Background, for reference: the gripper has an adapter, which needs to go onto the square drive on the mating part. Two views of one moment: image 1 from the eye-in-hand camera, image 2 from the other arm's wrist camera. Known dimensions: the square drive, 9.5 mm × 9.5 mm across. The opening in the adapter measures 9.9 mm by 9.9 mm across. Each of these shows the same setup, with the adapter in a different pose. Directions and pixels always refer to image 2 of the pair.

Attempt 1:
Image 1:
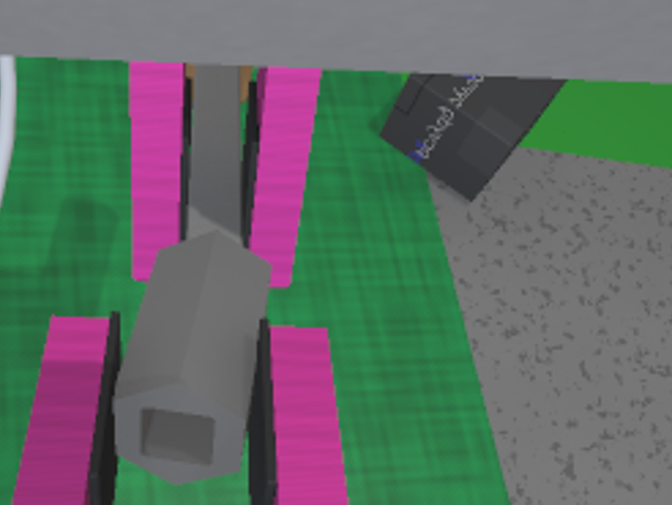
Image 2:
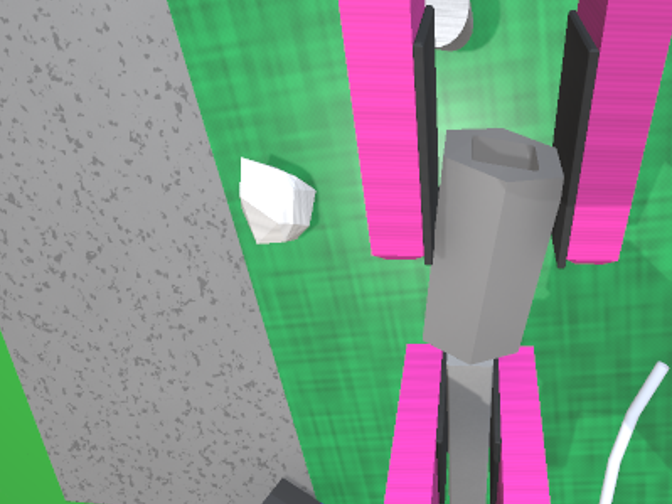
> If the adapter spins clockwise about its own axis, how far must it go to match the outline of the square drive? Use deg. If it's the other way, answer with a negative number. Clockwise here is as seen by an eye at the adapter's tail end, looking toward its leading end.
0.0
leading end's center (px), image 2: (470, 330)
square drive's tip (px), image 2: (470, 351)
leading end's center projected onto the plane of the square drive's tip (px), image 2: (470, 364)

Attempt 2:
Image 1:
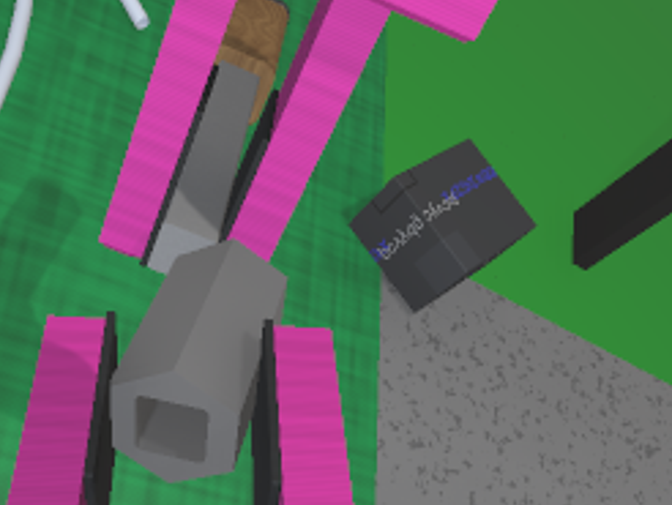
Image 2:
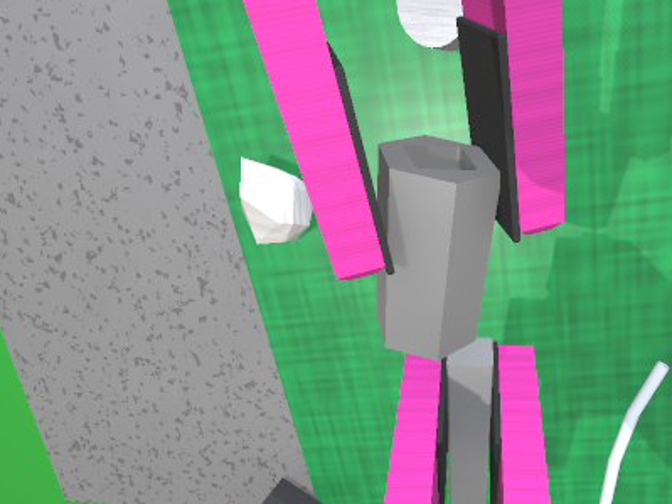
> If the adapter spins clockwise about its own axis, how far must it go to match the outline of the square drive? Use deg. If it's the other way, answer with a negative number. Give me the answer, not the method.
16.9
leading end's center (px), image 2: (425, 329)
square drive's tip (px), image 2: (470, 351)
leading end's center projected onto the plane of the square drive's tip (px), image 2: (426, 352)

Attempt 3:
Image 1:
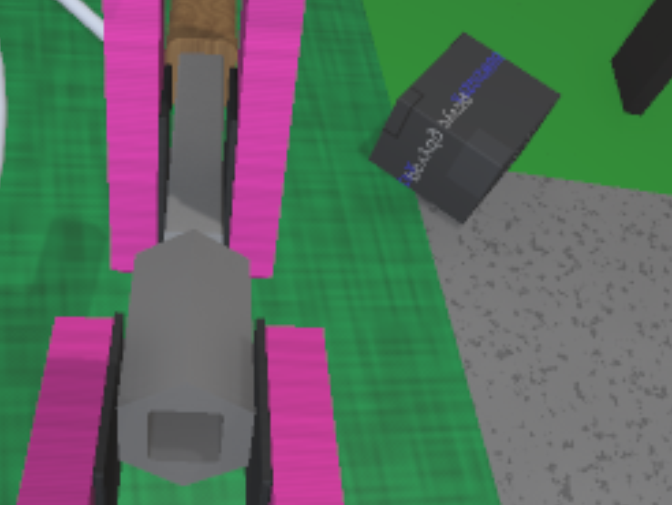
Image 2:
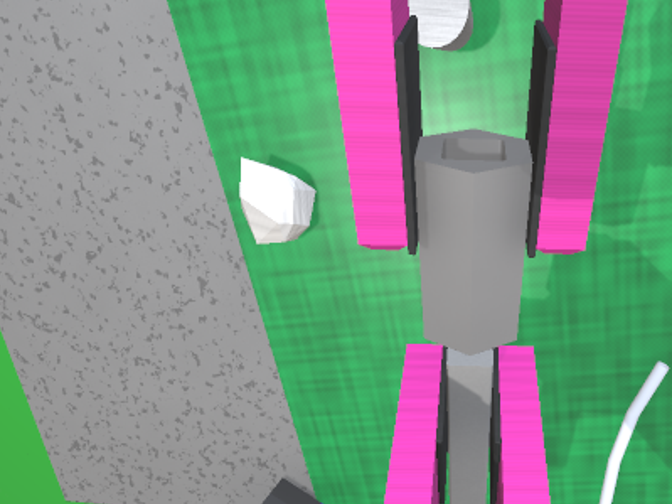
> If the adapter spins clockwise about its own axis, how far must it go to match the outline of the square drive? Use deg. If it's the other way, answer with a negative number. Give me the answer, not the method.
0.0
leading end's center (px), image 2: (470, 324)
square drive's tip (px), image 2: (470, 351)
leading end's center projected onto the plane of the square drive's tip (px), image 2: (470, 351)

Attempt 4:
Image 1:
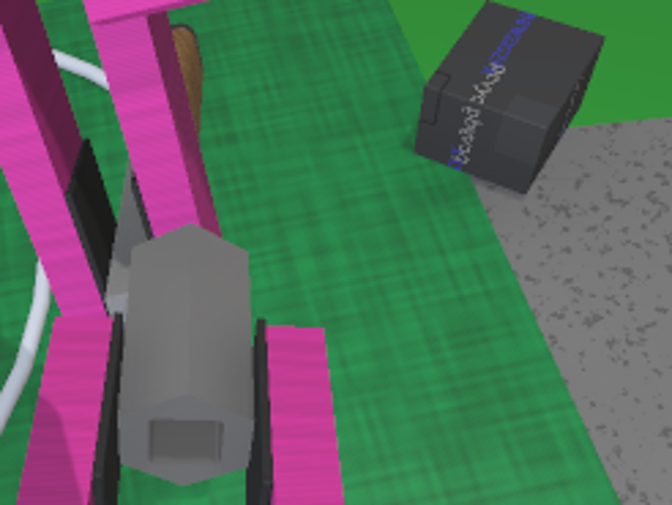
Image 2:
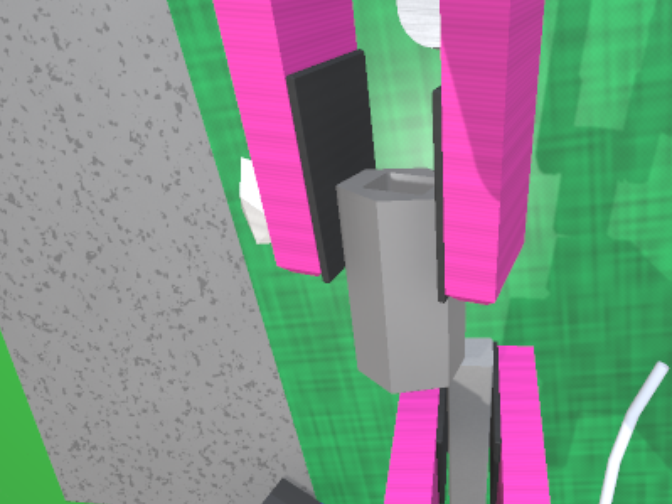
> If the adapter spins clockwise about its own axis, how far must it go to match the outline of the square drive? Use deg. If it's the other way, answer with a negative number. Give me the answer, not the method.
-15.6
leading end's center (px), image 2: (412, 365)
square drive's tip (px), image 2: (470, 351)
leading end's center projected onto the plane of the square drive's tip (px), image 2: (413, 377)
